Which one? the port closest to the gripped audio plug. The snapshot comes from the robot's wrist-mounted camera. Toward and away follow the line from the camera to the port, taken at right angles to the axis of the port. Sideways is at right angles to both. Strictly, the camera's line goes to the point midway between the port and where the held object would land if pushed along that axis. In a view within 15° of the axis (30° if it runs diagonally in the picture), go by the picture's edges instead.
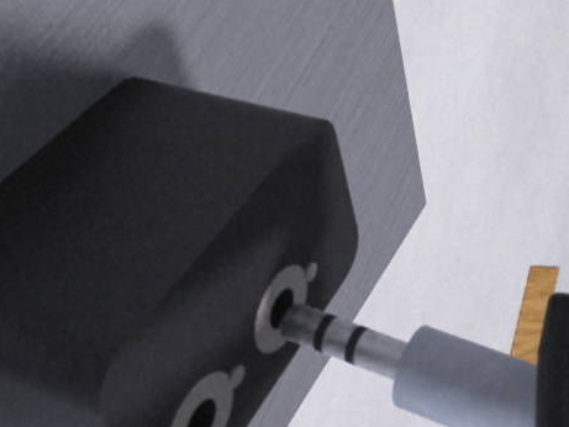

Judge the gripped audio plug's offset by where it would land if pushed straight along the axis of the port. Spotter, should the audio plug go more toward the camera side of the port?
No
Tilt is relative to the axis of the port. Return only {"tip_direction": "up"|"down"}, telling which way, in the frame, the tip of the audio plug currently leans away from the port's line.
{"tip_direction": "up"}
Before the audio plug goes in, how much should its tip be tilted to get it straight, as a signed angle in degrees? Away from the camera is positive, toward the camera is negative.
+2°
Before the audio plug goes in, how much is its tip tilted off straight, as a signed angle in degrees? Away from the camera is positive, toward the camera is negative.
-2°
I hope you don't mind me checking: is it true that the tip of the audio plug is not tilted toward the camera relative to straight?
No
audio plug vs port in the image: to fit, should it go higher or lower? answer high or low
high
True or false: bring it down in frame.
False
